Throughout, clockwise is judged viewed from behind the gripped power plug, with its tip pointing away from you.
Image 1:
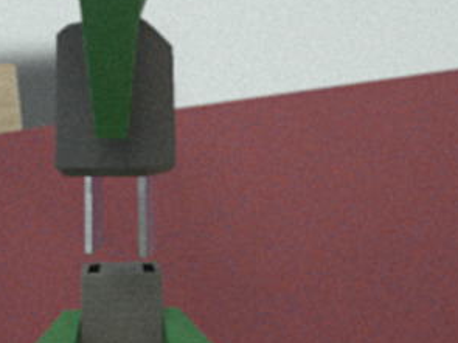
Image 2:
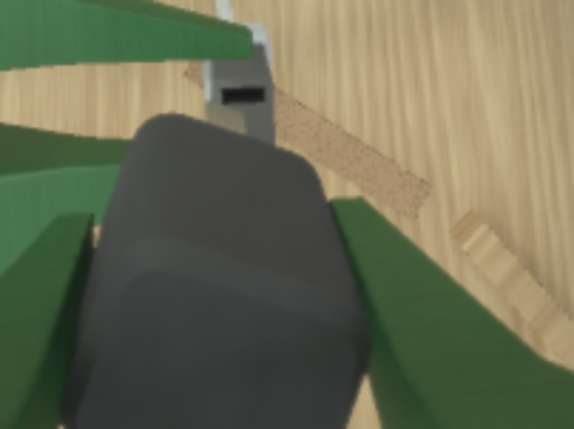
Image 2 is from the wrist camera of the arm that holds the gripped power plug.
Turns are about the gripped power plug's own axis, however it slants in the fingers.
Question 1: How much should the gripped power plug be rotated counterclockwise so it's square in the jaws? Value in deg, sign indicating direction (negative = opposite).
+22
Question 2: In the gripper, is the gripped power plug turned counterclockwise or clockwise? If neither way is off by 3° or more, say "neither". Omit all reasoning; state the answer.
clockwise
